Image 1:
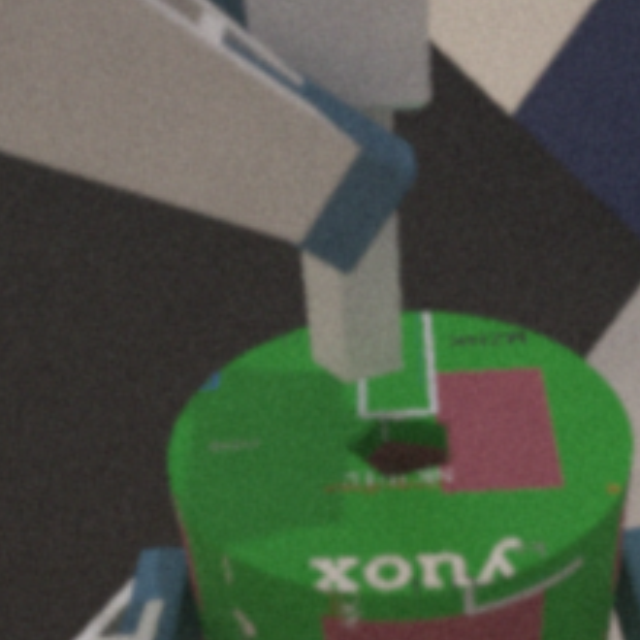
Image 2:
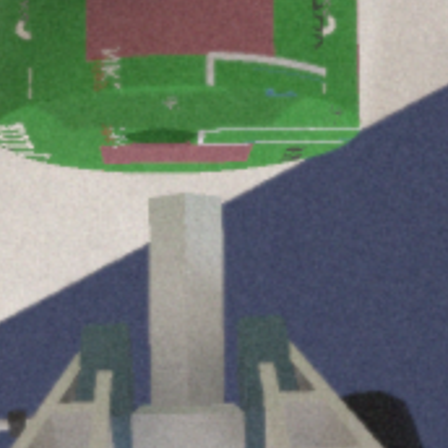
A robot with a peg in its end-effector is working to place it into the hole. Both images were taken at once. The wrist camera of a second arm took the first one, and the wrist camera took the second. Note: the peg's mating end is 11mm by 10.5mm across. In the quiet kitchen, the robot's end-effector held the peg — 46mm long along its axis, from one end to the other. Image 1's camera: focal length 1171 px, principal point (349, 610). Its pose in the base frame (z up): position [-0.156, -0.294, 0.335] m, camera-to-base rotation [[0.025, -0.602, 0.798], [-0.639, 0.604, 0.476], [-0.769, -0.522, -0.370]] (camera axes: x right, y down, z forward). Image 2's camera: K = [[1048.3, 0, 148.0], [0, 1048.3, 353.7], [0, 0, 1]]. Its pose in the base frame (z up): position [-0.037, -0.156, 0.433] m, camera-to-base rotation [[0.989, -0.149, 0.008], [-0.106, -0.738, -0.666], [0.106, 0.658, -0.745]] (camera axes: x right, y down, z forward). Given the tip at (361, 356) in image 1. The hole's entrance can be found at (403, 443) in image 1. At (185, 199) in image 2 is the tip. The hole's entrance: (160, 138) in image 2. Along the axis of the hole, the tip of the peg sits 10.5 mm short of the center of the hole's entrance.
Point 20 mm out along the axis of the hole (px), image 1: (397, 297)
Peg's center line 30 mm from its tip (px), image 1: (344, 100)
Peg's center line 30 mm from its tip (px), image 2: (187, 394)
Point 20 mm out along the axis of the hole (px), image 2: (162, 264)
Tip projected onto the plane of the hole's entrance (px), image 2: (184, 131)
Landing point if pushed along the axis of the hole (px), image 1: (366, 427)
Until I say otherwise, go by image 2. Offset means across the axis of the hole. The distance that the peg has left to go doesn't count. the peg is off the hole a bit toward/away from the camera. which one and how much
toward, 4.5 mm
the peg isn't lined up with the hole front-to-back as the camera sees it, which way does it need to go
back, away from the camera
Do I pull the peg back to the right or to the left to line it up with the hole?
left
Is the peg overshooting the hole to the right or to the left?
right
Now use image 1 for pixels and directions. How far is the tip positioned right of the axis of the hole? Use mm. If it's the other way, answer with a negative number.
-4.5
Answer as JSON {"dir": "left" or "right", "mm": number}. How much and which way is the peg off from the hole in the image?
{"dir": "left", "mm": 4.5}
